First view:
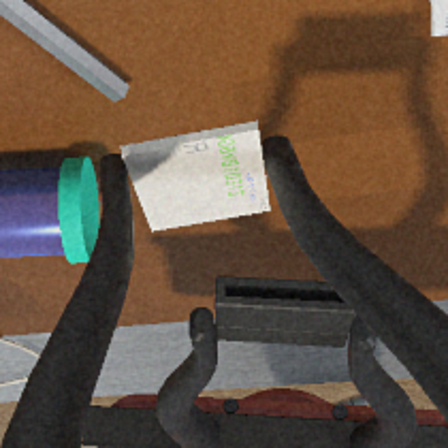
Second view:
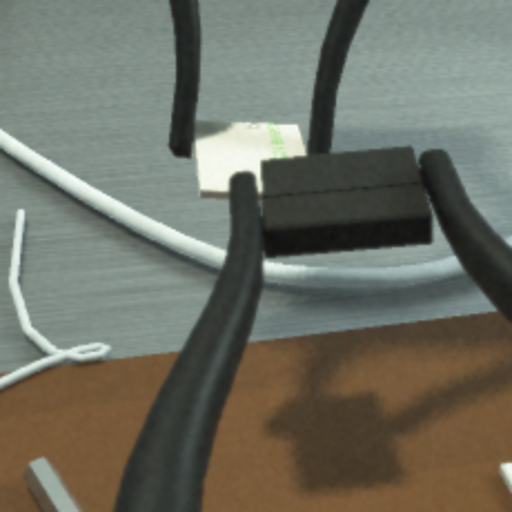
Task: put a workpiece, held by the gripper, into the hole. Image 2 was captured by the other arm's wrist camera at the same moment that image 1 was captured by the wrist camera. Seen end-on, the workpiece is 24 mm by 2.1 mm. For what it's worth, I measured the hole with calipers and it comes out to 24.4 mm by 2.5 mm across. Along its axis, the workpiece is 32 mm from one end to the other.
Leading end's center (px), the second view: (259, 196)

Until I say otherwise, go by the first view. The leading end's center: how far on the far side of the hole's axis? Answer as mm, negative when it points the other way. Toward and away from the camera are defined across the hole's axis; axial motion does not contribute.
11.6

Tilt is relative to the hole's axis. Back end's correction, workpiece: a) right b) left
a

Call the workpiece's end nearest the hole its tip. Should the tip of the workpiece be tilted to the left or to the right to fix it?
The tip should be tilted to the left.
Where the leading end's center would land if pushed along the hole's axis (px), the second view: (260, 225)
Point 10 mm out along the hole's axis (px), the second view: (333, 141)
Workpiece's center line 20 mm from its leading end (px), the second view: (250, 150)
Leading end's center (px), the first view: (210, 216)
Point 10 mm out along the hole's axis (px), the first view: (287, 275)
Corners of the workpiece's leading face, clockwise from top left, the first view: (151, 222), (268, 201), (270, 211), (152, 231)

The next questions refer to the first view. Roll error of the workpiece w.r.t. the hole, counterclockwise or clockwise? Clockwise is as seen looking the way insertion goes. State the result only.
Counterclockwise

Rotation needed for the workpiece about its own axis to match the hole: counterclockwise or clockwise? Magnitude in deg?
11° clockwise
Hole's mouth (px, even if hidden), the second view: (337, 166)
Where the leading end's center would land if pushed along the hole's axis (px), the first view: (211, 238)
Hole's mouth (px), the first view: (285, 293)

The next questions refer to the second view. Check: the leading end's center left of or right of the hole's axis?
Left

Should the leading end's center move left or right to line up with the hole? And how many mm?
15.6 mm right
